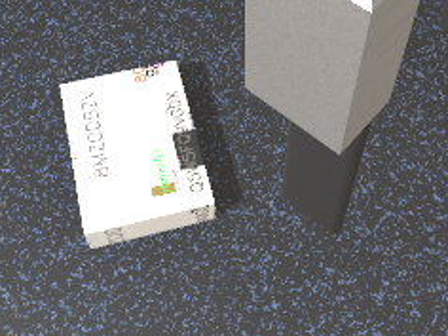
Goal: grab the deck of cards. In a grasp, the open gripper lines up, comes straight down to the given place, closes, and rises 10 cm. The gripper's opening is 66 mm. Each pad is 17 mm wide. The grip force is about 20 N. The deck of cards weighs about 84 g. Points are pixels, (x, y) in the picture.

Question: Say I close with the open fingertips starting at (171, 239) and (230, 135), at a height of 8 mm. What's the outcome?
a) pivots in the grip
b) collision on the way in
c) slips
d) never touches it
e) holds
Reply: c
